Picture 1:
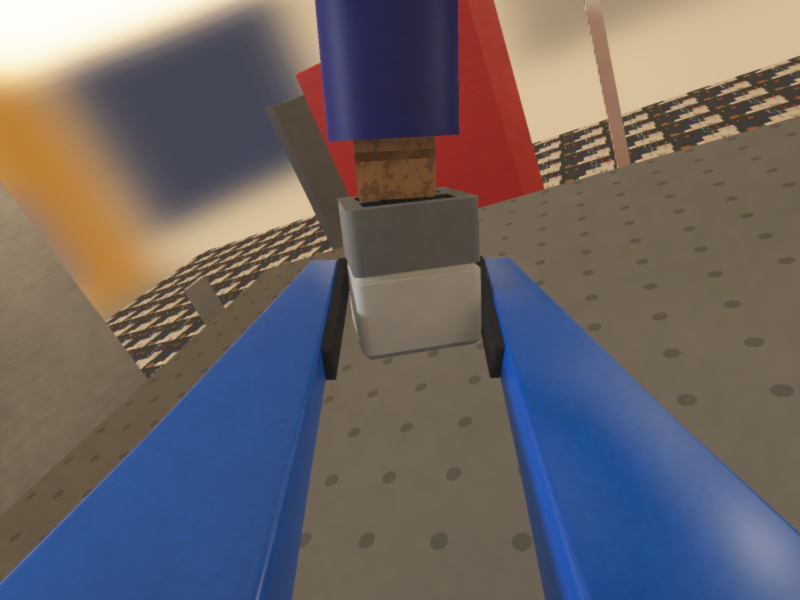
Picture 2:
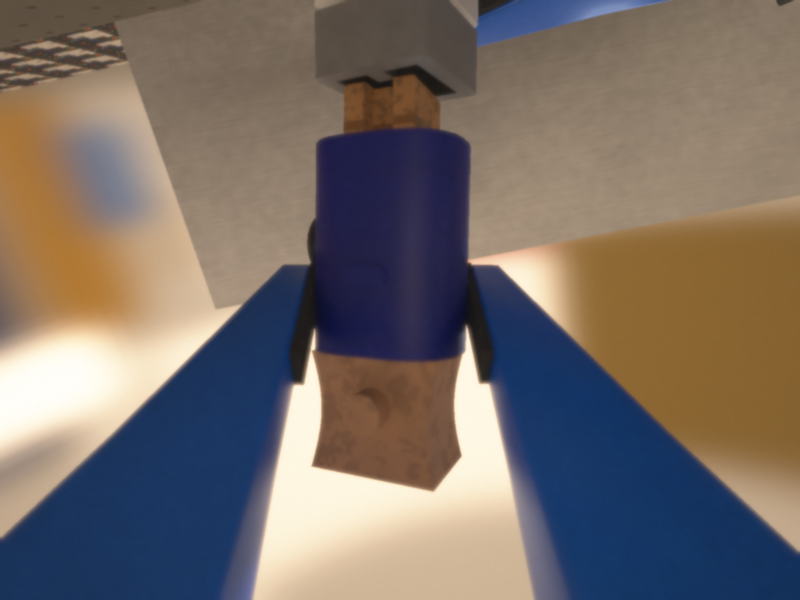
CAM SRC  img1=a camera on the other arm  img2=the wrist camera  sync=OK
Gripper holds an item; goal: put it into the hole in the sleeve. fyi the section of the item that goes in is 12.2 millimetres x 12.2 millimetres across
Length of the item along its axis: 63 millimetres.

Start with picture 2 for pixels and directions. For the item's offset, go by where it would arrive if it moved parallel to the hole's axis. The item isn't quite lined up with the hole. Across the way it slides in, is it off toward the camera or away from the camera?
away
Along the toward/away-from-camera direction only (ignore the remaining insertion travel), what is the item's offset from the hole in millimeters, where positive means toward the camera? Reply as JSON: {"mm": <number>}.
{"mm": -1}
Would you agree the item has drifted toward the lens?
No
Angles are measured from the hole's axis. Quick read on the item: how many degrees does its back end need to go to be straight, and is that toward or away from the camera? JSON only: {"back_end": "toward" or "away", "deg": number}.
{"back_end": "away", "deg": 2}
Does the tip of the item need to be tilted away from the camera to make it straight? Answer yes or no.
no
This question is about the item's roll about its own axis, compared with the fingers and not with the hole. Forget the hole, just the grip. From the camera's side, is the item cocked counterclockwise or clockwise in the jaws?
counterclockwise
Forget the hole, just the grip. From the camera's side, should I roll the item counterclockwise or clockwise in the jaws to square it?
clockwise
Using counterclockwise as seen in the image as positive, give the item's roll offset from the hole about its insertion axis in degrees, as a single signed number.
-7
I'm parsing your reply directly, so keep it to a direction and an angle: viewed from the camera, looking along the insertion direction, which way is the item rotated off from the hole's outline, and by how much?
clockwise 7°
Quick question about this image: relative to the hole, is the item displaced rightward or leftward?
It's displaced leftward.
